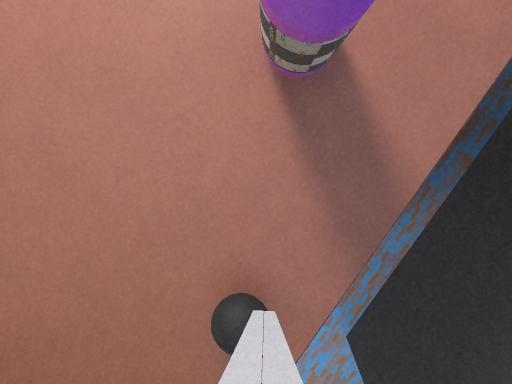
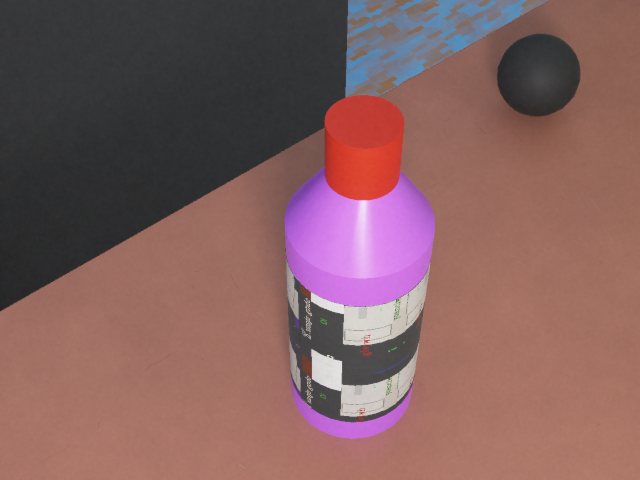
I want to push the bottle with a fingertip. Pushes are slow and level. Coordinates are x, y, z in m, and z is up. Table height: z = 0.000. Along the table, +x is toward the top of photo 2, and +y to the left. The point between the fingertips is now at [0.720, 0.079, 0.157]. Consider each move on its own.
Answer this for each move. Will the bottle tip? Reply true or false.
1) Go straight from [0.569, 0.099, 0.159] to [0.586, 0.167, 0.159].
true
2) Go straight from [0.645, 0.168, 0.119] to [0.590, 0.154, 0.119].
true
